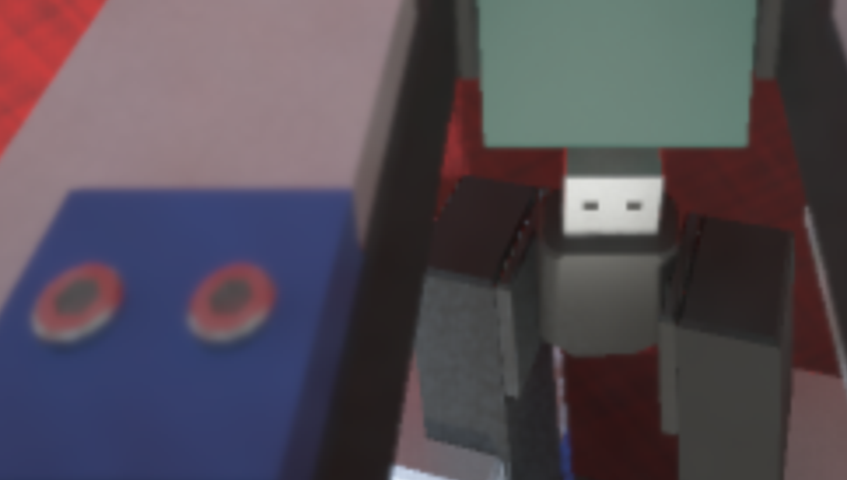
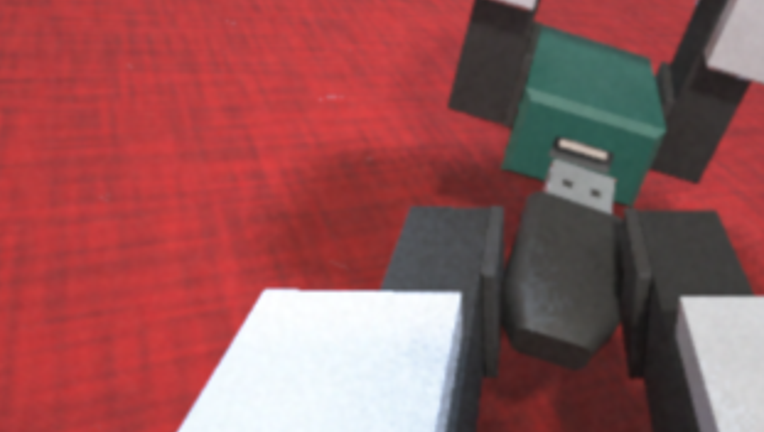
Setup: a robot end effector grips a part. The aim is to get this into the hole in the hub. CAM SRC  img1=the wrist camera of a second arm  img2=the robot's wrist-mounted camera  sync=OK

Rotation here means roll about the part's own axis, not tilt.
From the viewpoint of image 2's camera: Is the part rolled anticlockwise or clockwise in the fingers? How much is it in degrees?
Clockwise, 17°
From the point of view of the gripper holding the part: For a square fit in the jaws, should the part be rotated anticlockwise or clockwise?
Anticlockwise
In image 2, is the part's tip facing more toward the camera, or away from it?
Away
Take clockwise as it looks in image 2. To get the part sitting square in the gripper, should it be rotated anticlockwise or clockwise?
Anticlockwise
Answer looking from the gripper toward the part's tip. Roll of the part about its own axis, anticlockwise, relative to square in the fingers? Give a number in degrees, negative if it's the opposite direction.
-17
